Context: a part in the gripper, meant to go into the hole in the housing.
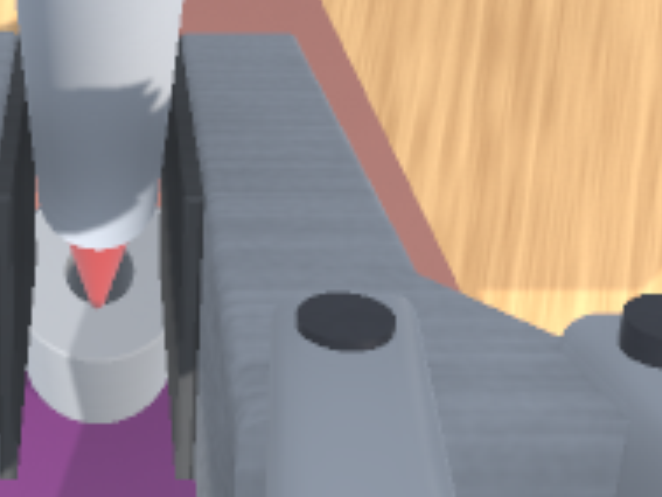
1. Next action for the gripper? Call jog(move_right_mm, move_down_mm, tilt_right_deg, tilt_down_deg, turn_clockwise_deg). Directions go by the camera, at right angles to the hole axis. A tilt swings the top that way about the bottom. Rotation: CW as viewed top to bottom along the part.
jog(0.2, -6.6, 0, 0, 0)
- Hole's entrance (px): (99, 271)
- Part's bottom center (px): (97, 302)
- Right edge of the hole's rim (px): (134, 271)
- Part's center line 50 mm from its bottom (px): (98, 141)
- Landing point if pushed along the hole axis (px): (97, 325)
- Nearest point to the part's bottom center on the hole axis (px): (99, 244)
